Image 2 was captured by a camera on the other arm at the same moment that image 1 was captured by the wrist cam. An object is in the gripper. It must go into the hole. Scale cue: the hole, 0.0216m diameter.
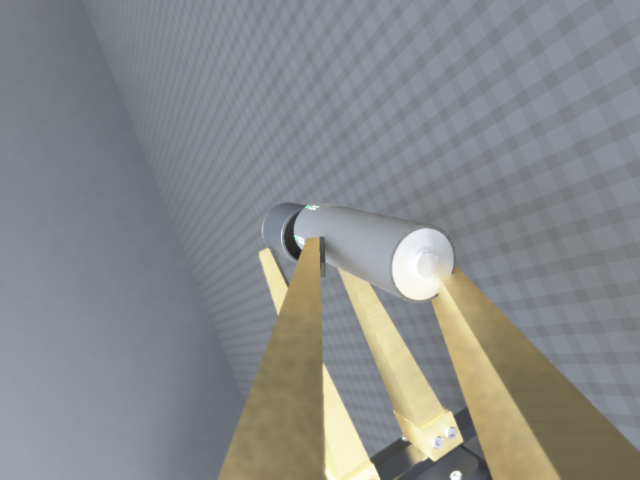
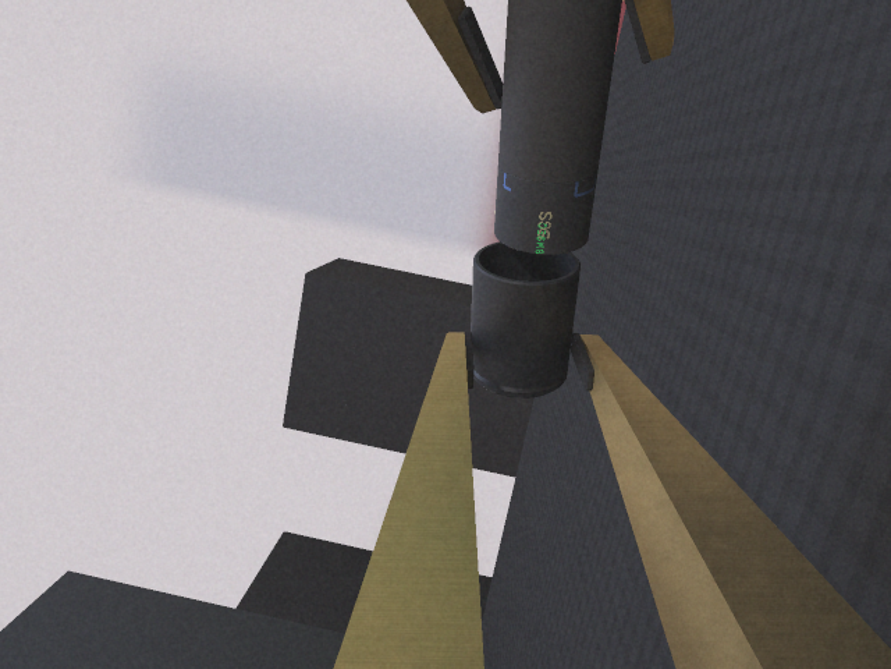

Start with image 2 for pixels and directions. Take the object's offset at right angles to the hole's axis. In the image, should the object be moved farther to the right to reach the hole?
No
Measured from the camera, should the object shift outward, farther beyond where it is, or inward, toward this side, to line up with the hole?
Inward
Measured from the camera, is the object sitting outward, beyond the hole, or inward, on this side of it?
Outward
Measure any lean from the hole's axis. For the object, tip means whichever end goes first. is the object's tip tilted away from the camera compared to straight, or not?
yes
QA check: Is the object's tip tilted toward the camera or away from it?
The tip is tilted 2° away from the camera.
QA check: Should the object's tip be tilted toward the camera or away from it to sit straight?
The tip should be tilted 2° toward the camera.
